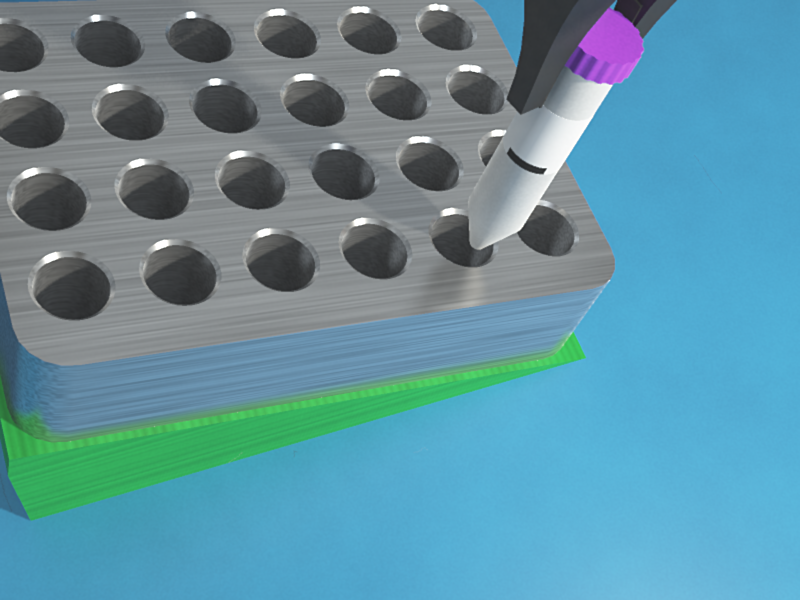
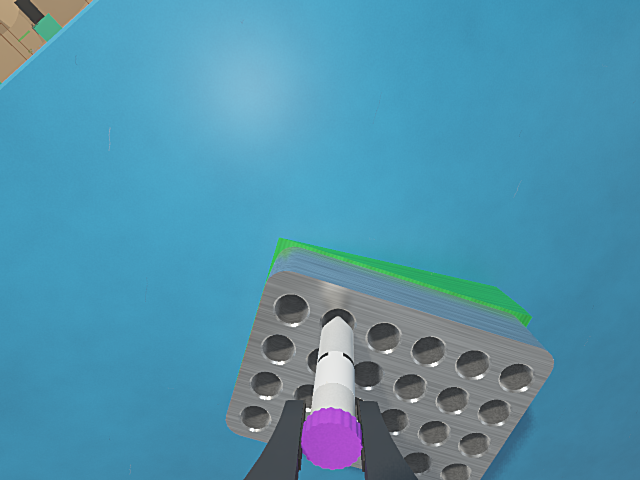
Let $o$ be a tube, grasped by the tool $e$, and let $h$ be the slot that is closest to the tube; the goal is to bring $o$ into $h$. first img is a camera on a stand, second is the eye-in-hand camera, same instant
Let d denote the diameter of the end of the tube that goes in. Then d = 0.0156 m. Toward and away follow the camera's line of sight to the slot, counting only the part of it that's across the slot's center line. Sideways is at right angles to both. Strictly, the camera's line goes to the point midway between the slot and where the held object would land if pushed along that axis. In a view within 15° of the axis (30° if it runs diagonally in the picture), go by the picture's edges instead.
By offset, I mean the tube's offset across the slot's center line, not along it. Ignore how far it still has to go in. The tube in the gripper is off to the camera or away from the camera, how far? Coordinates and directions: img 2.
To the camera, 4.3 mm.

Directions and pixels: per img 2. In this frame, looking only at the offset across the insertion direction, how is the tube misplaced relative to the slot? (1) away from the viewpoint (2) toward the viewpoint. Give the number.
2

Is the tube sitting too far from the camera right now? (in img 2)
No

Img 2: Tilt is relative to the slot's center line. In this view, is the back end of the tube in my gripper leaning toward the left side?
Yes
